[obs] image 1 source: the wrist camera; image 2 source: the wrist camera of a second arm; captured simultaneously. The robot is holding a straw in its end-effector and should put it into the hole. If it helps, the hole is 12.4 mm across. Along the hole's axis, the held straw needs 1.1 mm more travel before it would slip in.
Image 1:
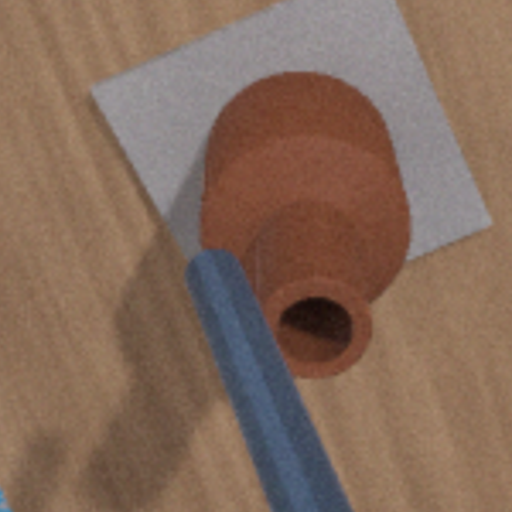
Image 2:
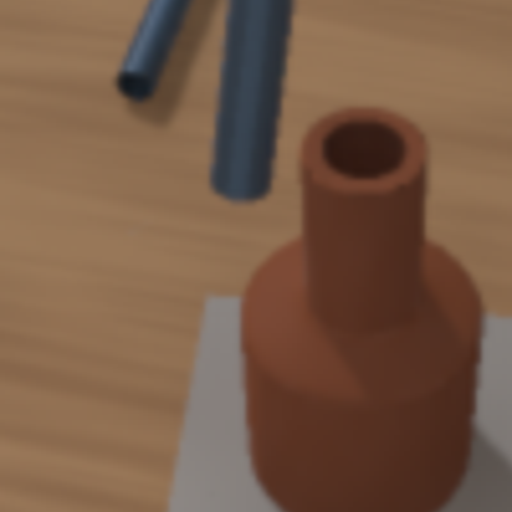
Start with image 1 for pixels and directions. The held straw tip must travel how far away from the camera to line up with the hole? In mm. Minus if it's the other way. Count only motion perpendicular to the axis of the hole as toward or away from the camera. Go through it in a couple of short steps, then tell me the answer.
Image 1: tip at (213, 273), hole at (315, 330)
Image 2: tip at (240, 183), hole at (364, 149)
Let g be the gap along the axis, d the offset away from image 1's camera, and s the offset to the right in image 1
s ≈ -15.7 mm
In image 1 it looks -10.2 mm out along the axis: 0.49 g + 0.87 d + 0.07 s = -10.2
In image 2 it looks -5.1 mm out along the axis: 0.71 g - 0.34 d + 0.62 s = -5.1
Solving: g = 1.2 mm, d = -11.1 mm
Answer: 11.1
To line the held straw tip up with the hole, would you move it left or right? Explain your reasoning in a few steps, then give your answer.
Tip at (213, 273), hole at (315, 330)
Gap along the axis ≈ 1.1 mm
Pushed straight in, it lands at (213, 270)
Its miss has a component of 100.7 px left
Scale that way ≈ 6.42 px/mm
Offset = 100.7 / 6.42 = 15.7 mm
Answer: Right
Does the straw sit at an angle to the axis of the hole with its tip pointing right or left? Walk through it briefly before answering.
Tip at (213, 273)
50 mm back along its center line: (291, 461)
If it were straight, that would be at (201, 463)
The difference has a component of 89.3 px right
At about 8.37 px/mm, that's 89.3 / 8.37 = 10.7 mm
Its rear end leans asin(10.7 / 50) = 12° that way, so its tip points left
Answer: Left
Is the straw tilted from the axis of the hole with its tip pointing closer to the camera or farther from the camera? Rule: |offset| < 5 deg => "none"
none
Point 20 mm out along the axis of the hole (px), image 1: (320, 398)
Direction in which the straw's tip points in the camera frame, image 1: [-0.34, -0.44, 0.83]
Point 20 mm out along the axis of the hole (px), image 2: (365, 45)
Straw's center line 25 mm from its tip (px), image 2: (257, 32)
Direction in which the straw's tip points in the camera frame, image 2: [-0.10, 0.73, 0.67]
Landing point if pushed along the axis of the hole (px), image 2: (240, 189)
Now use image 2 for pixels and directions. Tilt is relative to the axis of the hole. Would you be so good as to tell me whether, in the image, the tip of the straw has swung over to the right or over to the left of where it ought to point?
It has swung 8° over to the left.
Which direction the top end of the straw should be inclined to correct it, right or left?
It should be inclined to the left.
